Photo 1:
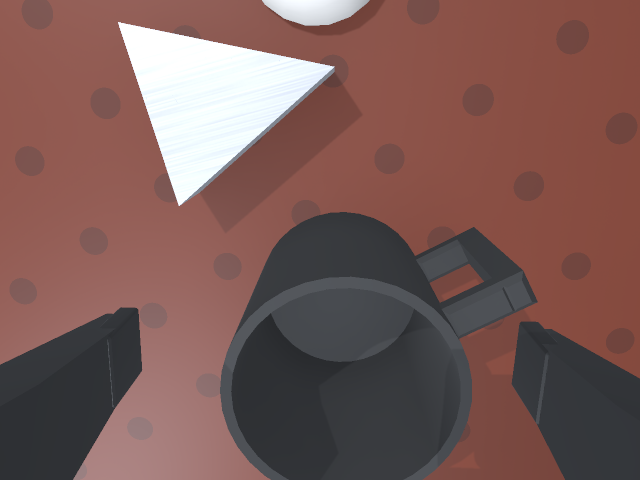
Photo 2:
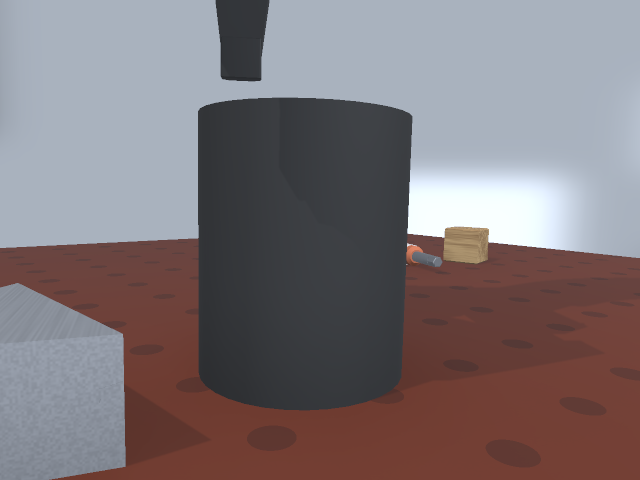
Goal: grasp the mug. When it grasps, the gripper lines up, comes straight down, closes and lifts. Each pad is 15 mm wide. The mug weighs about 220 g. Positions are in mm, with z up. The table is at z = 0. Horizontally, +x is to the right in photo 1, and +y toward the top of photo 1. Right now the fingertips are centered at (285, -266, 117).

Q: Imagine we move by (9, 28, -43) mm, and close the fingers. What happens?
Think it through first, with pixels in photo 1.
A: Open fingertips: (210, 200) and (507, 210)
Their height above the table: 73 mm
Way in: clear.
Between the pads: nothing. They close 10 mm to the side of it.
Answer: The fingers miss it, and close on air.
